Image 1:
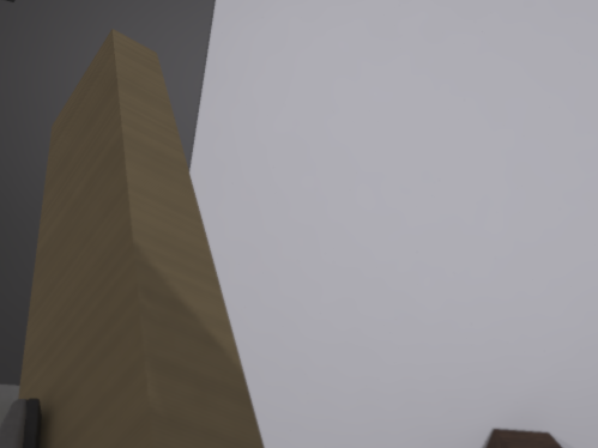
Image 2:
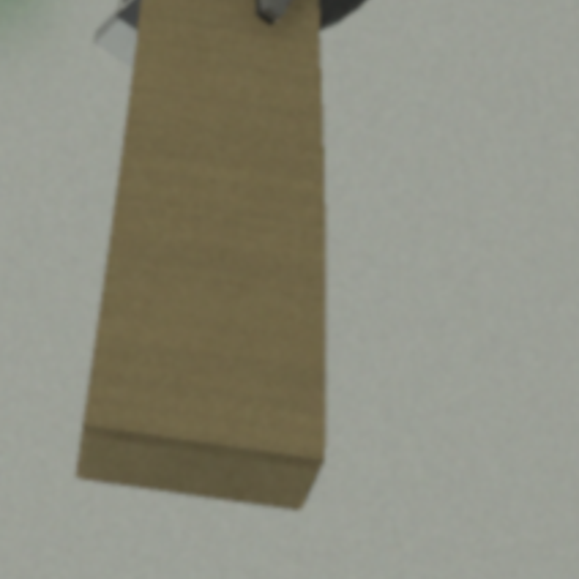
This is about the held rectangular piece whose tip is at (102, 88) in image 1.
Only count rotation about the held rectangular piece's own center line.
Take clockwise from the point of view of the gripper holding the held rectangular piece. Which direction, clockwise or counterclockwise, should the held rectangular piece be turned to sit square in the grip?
counterclockwise
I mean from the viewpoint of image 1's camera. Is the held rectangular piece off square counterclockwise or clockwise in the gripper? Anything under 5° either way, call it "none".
clockwise
